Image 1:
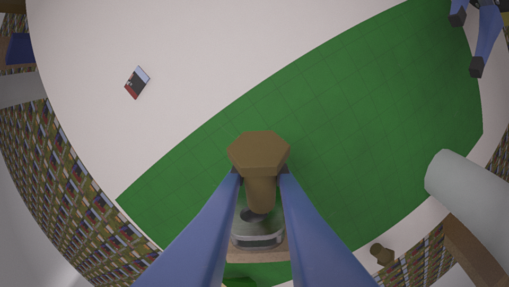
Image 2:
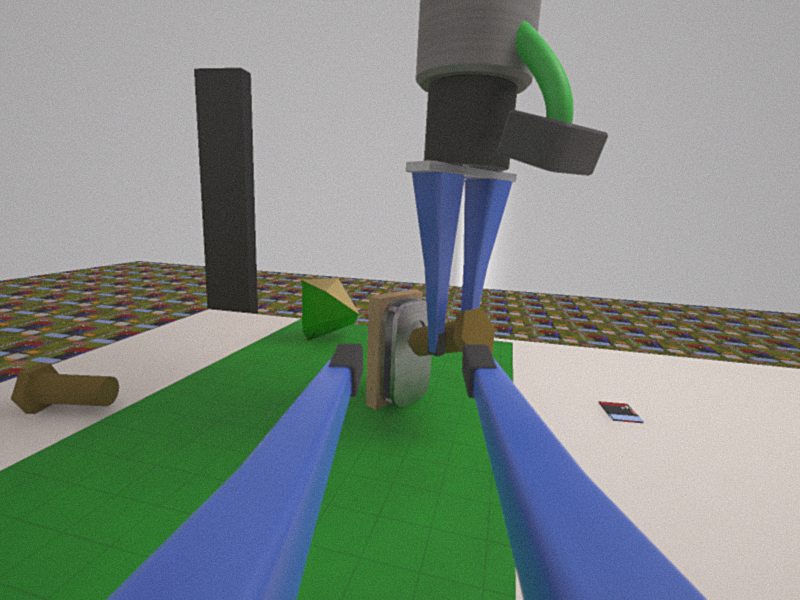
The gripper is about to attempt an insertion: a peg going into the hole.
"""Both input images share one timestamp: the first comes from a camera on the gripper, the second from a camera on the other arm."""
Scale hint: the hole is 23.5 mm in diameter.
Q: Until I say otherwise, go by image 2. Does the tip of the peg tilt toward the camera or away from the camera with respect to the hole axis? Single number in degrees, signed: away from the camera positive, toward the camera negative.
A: 11

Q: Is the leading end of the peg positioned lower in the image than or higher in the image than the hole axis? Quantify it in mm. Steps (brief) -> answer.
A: Tip at [419, 341], hole at [416, 334]
Gap along the axis ≈ 9.3 mm
Pushed straight in, it lands at [411, 339]
Its miss has a component of 6.0 px down in the image
Scale that way ≈ 1.27 px/mm
Offset = 6.0 / 1.27 = 4.7 mm
So: 4.7 mm lower

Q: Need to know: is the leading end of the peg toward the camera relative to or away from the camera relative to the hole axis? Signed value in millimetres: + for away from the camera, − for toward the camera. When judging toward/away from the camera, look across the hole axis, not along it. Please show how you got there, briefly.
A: Image 2: tip at [419, 341], hole at [416, 334]
Image 1: tip at [261, 202], hole at [253, 213]
Let g be the gap along the axis, d the offset away from image 2's camera, and s the offset downward in image 2
s ≈ 4.7 mm
In image 2 it looks 3.9 mm out along the axis: 0.78 g + 0.62 d - 0.01 s = 3.9
In image 1 it looks 7.1 mm across the axis (right is positive): -0.87 d + 0.49 s = 7.1
Solving: g = 9.4 mm, d = -5.5 mm
So: -5.5
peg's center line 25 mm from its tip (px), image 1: [260, 182]
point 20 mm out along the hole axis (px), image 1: [251, 193]
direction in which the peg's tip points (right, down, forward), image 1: [0.06, 0.78, 0.62]
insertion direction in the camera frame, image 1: [0.10, 0.95, 0.29]
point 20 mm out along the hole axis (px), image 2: [436, 340]
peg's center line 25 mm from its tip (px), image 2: [443, 338]
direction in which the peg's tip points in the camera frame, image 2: [-0.66, 0.18, 0.73]
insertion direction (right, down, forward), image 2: [-0.72, -0.18, 0.67]
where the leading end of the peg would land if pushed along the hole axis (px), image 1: [262, 211]
